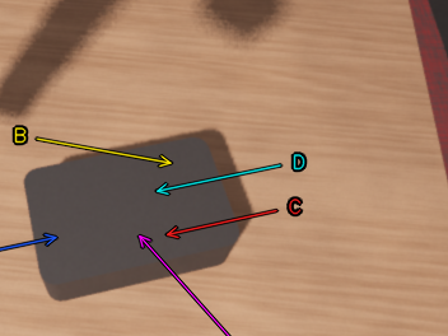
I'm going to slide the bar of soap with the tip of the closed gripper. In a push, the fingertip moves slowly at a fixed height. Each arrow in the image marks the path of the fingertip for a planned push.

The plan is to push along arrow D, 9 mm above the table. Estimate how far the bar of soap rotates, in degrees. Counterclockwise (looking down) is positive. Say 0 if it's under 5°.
6
